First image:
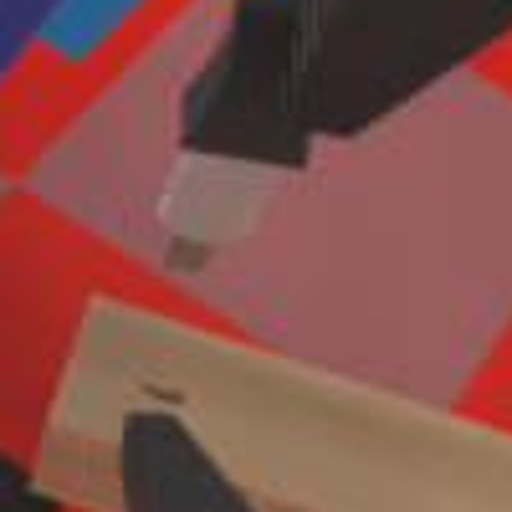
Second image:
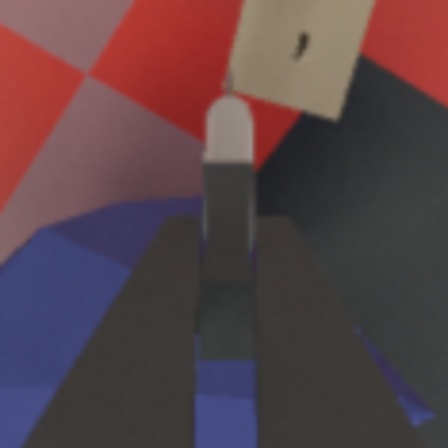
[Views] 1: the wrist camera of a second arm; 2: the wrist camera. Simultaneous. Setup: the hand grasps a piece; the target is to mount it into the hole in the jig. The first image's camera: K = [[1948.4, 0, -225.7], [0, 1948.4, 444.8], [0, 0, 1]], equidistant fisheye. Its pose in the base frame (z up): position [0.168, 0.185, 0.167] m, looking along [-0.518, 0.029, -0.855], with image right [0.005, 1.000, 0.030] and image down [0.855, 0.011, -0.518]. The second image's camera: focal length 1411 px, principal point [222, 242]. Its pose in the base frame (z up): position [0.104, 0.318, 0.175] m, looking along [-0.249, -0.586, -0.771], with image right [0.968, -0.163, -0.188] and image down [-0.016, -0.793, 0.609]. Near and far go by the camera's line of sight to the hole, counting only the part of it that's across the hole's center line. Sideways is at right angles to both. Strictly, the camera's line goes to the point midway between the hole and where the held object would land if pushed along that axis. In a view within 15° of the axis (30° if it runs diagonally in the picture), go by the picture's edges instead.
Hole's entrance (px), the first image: [162, 393]
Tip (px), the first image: [182, 266]
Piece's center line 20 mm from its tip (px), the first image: [229, 163]
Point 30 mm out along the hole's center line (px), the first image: [231, 199]
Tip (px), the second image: [230, 83]
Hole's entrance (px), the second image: [301, 47]
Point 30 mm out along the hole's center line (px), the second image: [264, 175]
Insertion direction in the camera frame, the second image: [0.19, -0.61, 0.77]
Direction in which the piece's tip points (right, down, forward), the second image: [0.01, -0.61, 0.79]
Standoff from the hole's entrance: 10 mm
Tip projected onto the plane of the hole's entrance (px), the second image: [243, 44]
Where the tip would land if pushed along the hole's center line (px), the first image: [162, 327]

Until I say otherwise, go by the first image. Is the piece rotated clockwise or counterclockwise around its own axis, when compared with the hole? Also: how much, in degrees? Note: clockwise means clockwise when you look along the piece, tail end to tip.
Can't tell exactly from this view: probably between 7° counterclockwise and 37° counterclockwise. I'd look again from closer, or from another side.

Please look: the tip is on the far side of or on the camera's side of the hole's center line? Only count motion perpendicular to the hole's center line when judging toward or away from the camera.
Far side

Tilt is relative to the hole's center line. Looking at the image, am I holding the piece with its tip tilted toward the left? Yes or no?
Yes

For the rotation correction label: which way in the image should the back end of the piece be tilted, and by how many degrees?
Left, 3°

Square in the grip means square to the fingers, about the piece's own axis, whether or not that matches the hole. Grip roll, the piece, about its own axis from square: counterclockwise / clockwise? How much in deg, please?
Unclear from this view: somewhere between 4° clockwise and 26° counterclockwise. I'd look again from closer, or from another side.

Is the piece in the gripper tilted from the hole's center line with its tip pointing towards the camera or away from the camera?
Away

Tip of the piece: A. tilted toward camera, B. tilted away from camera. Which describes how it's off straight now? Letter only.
B

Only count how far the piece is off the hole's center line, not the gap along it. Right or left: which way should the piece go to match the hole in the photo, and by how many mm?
Right, 2 mm

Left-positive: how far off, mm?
2 mm
